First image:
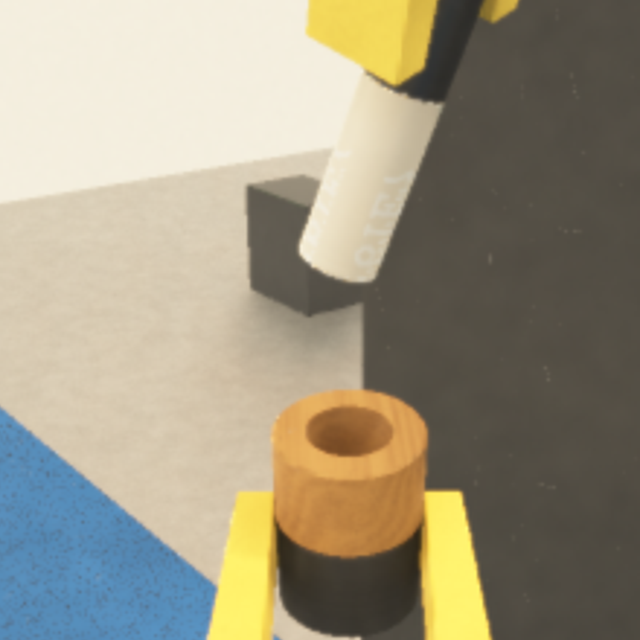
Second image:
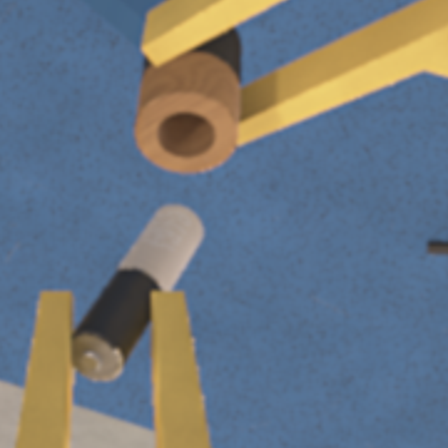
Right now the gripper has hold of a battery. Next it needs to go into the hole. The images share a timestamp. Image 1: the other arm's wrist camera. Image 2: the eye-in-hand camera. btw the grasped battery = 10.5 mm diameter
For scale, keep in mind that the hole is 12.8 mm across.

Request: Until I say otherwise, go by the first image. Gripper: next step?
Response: Tilt the battery's rear end 20° left and 5° closer to the camera, pivoting on its tip. Shift the battery 1.7 mm right and 1.2 mm closer to the camera. Then push it straight in.
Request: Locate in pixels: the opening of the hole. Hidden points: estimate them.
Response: (349, 430)
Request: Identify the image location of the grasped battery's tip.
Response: (336, 264)
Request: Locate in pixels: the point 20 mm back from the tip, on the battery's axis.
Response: (392, 114)
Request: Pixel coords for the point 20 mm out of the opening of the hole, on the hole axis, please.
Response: (349, 305)
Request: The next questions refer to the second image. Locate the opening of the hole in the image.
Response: (186, 135)
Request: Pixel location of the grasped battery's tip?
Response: (178, 226)
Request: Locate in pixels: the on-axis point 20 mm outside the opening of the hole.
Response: (180, 200)
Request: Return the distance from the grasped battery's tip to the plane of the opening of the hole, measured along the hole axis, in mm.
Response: 25.3 mm
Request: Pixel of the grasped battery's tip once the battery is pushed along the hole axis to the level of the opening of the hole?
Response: (186, 142)
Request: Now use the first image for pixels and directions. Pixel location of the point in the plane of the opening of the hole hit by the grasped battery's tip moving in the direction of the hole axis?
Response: (337, 425)
